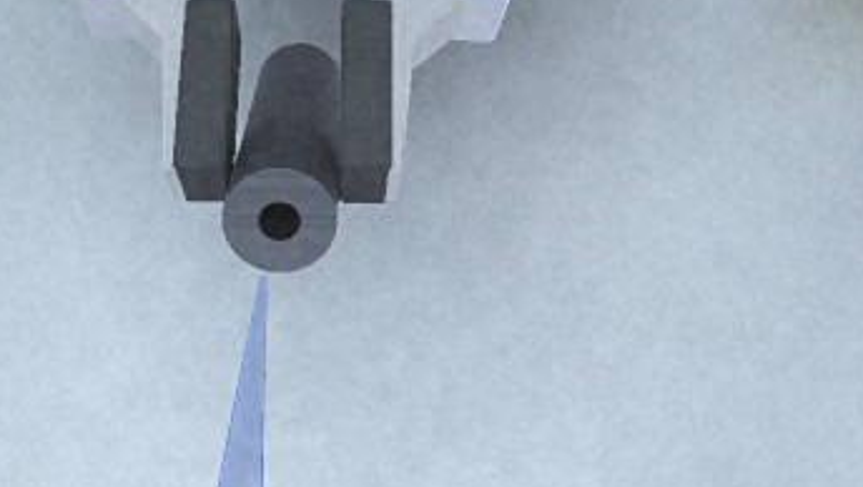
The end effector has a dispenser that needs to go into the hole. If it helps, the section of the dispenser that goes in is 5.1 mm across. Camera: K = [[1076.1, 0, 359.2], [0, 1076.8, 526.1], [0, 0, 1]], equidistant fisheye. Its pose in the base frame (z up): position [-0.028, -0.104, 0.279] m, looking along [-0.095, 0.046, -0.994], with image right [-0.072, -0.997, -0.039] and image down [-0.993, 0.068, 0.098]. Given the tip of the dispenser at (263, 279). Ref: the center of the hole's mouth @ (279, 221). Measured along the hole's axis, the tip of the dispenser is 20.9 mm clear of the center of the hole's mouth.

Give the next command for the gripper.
Swing the dispenser's rear end 3° to the near side, pivoting on its tip. Shift the dispenser 1 mm right and 1 mm to the far side. Then slide it straight in.
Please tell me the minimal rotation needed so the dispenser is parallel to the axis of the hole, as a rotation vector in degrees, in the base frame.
[0, 4, 0]
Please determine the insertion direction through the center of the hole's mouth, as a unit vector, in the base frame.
[0.57, 0.00, -0.83]
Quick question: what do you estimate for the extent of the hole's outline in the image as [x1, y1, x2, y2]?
[257, 201, 300, 240]
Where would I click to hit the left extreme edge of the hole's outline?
(257, 218)
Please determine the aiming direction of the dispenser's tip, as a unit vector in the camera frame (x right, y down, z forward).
[-0.01, -0.69, 0.73]
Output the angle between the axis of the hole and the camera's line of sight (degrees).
24°
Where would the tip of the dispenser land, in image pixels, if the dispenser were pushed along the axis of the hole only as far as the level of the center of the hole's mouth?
(273, 212)
